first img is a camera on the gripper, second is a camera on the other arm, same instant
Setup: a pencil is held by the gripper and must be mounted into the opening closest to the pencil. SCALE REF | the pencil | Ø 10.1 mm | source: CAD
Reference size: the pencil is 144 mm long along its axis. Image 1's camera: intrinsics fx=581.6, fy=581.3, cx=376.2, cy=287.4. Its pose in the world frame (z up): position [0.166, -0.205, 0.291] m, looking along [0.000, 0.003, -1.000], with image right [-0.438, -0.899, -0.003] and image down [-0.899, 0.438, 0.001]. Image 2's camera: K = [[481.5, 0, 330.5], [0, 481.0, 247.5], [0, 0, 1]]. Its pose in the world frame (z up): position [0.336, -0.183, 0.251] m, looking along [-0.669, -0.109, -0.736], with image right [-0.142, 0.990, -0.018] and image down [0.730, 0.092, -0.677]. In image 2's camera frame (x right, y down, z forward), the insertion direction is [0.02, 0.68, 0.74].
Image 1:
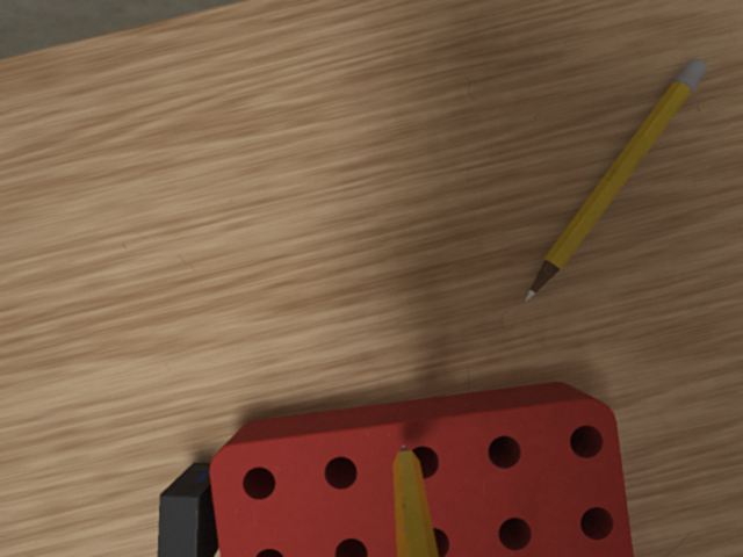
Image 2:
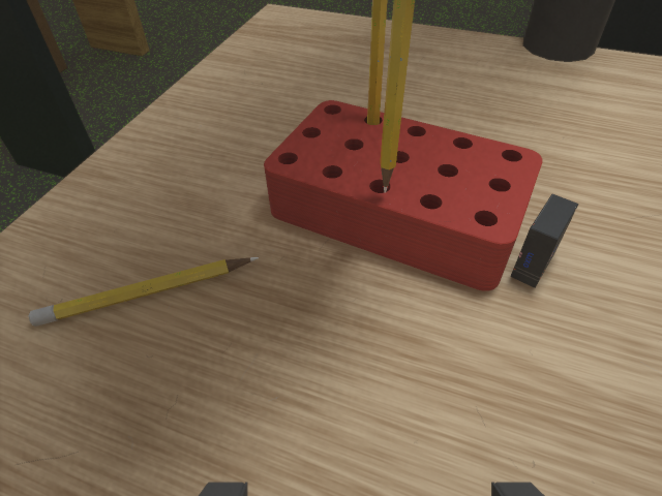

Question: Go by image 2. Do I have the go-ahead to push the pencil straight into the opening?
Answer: No. Move the pencil 4 mm left and 11 mm to the far side. Then push it straight in.
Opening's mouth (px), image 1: (422, 462)
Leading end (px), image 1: (404, 446)
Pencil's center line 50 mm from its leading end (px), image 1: (409, 489)
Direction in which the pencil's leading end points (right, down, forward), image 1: [0.01, -0.01, 1.00]
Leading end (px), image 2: (385, 192)
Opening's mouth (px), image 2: (380, 186)
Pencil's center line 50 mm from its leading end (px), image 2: (391, 123)
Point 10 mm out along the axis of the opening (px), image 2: (380, 174)
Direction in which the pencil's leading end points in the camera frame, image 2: [0.01, 0.68, 0.74]
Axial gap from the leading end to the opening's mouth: 4 mm
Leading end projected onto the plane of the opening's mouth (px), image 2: (384, 197)
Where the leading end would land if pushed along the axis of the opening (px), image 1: (403, 443)
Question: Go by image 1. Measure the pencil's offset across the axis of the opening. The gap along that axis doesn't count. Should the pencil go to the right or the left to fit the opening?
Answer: It should go to the right.
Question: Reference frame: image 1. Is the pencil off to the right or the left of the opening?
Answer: It's off to the left.
